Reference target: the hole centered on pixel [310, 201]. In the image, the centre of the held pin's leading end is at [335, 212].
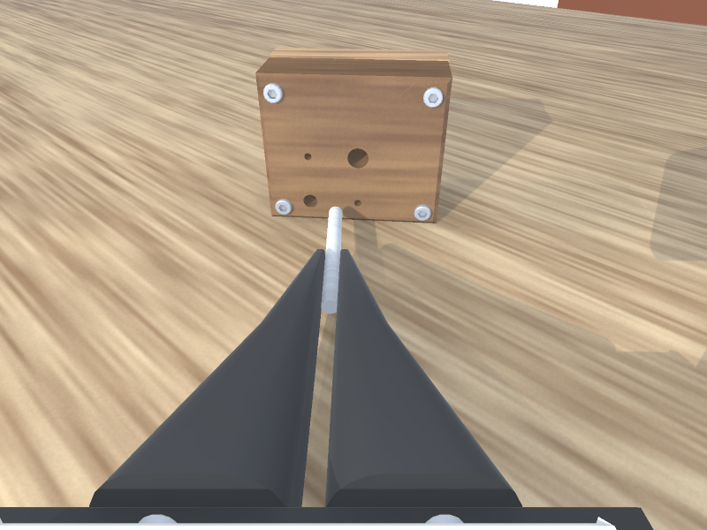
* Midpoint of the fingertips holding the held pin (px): [332, 259]
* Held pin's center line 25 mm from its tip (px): [333, 251]
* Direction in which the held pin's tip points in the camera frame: [0.00, -0.57, 0.82]
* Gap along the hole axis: 6.9 mm
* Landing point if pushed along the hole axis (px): [337, 202]

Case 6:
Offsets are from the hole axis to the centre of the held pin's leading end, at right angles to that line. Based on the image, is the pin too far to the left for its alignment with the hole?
No

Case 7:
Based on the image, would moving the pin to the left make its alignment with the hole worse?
No

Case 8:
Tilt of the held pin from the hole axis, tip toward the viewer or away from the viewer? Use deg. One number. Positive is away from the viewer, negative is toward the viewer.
3

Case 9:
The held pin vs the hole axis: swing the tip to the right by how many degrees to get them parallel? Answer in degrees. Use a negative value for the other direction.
4
